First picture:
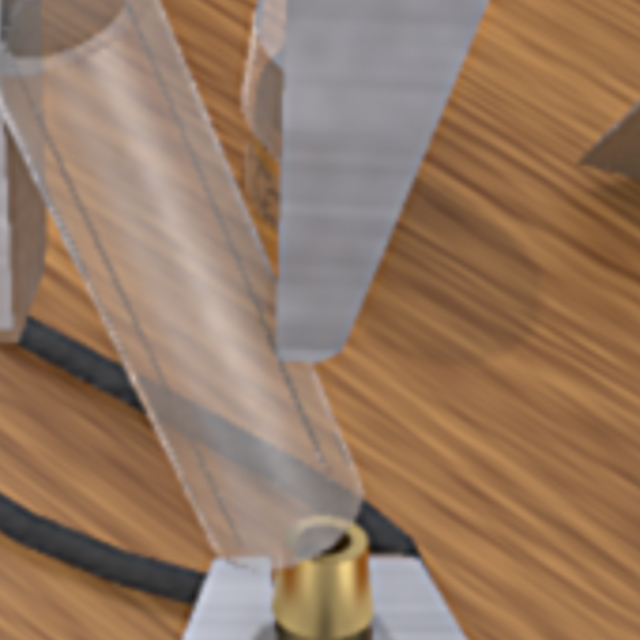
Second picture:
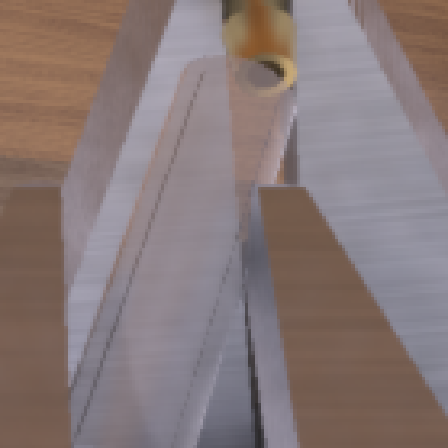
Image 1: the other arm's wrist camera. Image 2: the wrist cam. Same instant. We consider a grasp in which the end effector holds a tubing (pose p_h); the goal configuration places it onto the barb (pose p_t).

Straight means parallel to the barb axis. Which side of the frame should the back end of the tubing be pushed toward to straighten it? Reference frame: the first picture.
Right

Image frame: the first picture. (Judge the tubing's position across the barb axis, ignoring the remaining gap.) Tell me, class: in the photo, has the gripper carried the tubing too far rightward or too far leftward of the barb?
It has carried it too far leftward.

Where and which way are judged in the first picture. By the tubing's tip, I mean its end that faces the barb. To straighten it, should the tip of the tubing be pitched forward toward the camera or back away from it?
The tip should be pitched forward toward the camera.

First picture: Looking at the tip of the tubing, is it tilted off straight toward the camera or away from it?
Away
